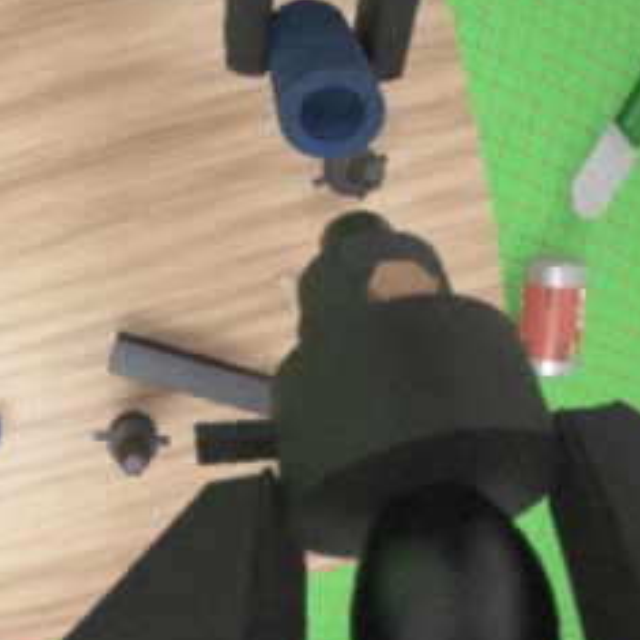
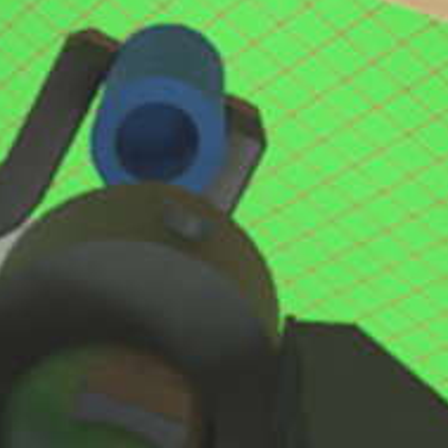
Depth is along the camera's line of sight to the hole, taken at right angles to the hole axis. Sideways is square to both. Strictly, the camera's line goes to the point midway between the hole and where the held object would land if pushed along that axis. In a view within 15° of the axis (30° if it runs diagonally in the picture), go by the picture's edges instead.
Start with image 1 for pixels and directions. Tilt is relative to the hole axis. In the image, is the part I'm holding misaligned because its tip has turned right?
No
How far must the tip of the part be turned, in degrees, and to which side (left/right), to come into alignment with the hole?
2.5 degrees, right
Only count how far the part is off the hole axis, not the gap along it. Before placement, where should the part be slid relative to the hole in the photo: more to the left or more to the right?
It should be slid more to the right.
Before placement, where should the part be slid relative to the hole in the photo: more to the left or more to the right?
It should be slid more to the right.
